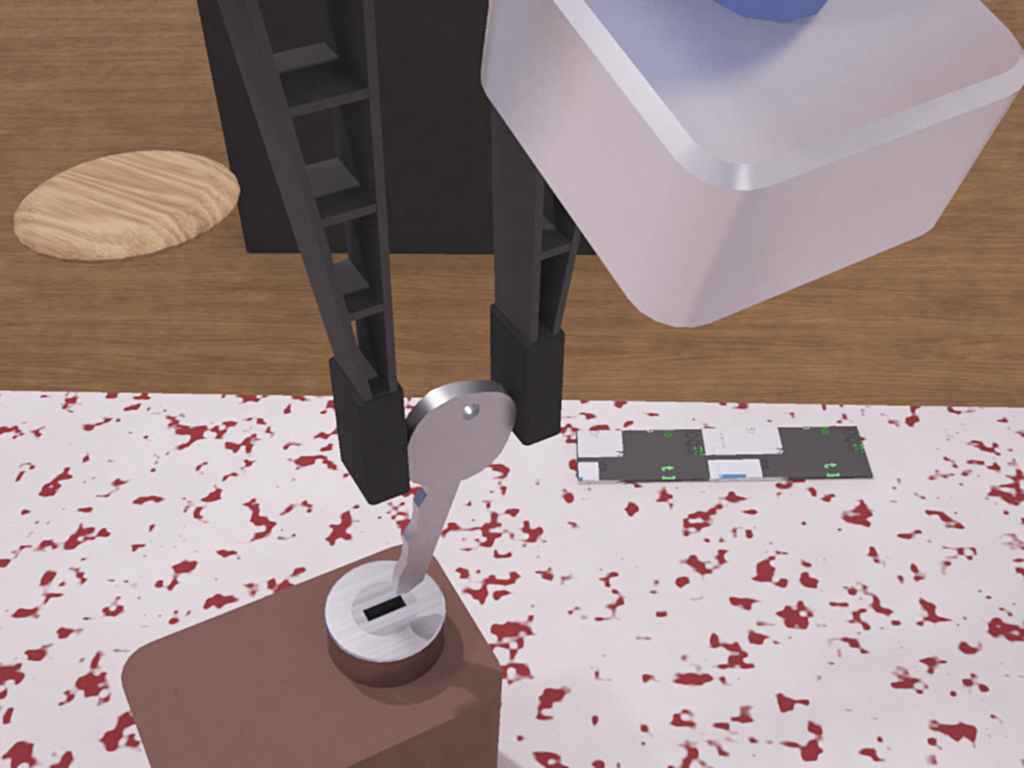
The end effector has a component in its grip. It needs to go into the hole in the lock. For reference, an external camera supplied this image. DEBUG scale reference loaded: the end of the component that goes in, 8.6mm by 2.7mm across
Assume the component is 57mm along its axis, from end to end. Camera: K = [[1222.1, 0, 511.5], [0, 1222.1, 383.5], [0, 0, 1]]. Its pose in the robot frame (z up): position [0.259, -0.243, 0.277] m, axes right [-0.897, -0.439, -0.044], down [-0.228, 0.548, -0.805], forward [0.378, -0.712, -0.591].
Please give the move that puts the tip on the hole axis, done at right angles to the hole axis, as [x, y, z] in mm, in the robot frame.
[3.6, 0.8, 0.4]
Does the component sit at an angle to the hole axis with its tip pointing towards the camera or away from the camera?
Towards
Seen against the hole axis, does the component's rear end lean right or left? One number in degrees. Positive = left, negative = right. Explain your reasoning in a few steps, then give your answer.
Tip at (399, 589)
50 mm back along its center line: (463, 413)
If it were straight, that would be at (392, 432)
The difference has a component of 73.7 px right
At about 5.24 px/mm, that's 73.7 / 5.24 = 14.1 mm
Its rear end leans asin(14.1 / 50) = 16° that way, so its tip points left
=> -16
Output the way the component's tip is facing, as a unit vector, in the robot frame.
[0.30, 0.16, -0.94]
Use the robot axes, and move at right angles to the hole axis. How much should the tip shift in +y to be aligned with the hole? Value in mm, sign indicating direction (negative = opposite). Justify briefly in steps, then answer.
Move right ≈ -3.5 mm, along [-0.84, -0.54, -0.06]
Move away from the camera ≈ 1.3 mm, along [0.53, -0.83, 0.16]
y: -3.5 × -0.54 + 1.3 × -0.83 = 0.8 mm
=> 0.8
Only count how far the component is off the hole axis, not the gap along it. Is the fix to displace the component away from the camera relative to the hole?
Yes
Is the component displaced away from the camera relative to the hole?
No
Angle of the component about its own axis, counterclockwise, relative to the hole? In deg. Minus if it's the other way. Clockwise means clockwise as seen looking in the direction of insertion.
0
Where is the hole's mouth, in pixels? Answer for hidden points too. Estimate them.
(384, 608)
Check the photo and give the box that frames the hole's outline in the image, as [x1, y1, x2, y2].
[362, 594, 406, 622]
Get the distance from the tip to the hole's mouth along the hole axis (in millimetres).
8.5 mm
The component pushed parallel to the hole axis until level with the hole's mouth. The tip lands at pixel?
(400, 611)
